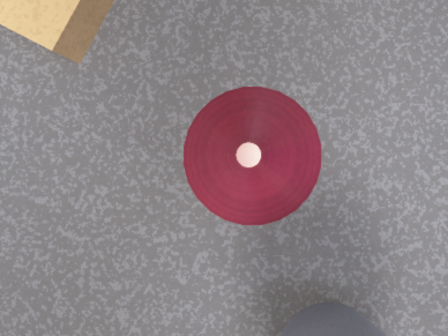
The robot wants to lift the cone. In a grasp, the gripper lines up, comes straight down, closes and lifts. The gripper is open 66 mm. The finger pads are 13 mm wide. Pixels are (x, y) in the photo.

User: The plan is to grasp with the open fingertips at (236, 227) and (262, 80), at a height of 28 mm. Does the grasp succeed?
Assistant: No.
